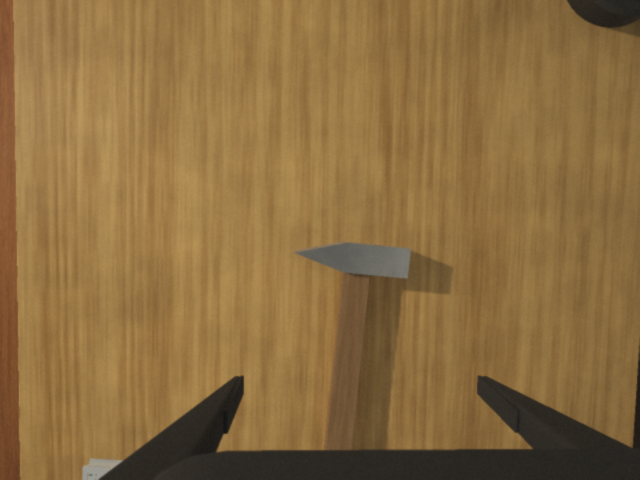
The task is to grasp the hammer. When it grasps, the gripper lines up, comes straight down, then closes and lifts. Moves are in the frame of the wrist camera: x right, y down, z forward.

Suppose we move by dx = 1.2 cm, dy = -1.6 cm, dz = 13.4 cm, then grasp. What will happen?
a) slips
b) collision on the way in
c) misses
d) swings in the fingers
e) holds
c

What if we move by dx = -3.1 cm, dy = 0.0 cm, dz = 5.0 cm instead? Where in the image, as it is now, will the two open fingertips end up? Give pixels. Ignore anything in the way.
(208, 346) and (381, 347)

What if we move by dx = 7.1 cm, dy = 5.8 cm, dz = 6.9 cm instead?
(382, 431) and (538, 430)
